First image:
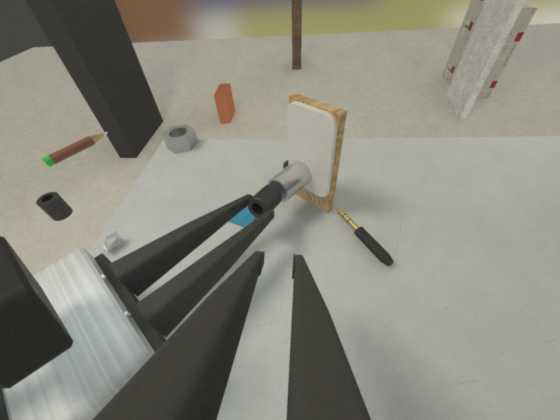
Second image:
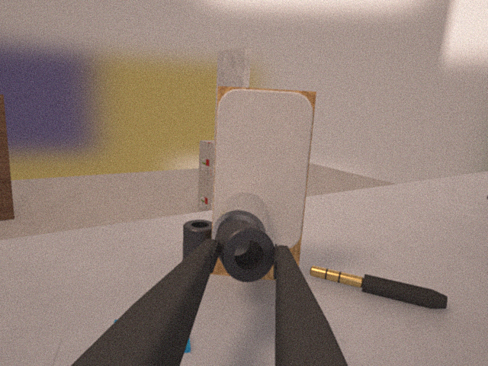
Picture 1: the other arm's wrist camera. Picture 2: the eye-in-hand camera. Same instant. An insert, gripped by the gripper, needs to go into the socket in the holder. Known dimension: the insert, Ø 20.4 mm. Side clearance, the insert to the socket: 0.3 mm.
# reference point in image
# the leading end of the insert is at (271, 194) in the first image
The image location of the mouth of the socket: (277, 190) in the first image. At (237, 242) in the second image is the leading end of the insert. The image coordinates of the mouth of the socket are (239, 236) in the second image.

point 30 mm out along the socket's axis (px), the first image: (253, 208)
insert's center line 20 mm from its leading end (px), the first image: (260, 205)
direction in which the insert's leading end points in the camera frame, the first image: [0.47, -0.51, 0.72]
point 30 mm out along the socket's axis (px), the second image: (231, 265)
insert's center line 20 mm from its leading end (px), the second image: (246, 252)
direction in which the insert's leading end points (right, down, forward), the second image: [-0.19, -0.02, 0.98]
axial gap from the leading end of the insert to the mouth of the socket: 7.6 mm
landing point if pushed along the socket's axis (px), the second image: (239, 236)
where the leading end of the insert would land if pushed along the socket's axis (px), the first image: (277, 190)
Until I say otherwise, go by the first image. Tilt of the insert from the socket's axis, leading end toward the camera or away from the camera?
away
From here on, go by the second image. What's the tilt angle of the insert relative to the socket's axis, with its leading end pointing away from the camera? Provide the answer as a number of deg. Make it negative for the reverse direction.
15
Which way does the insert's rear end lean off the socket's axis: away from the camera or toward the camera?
toward
